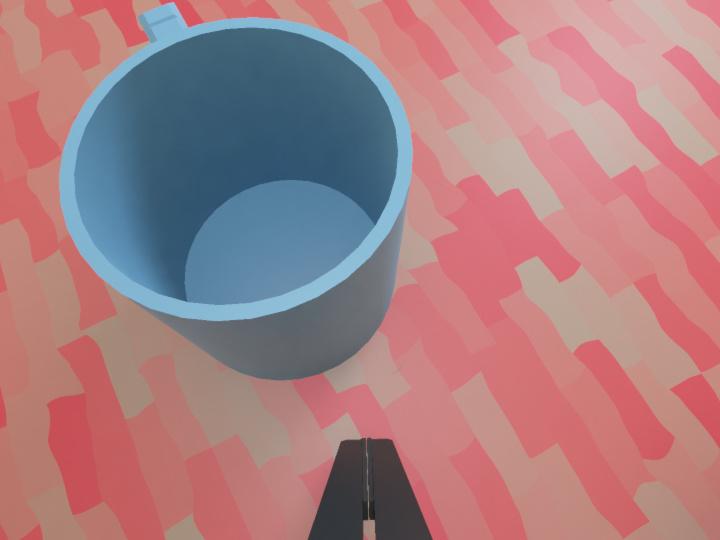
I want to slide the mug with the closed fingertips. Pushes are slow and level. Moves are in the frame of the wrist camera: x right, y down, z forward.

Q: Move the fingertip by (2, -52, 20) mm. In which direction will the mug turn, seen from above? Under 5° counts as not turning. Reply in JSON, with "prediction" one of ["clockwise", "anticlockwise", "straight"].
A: {"prediction": "anticlockwise"}
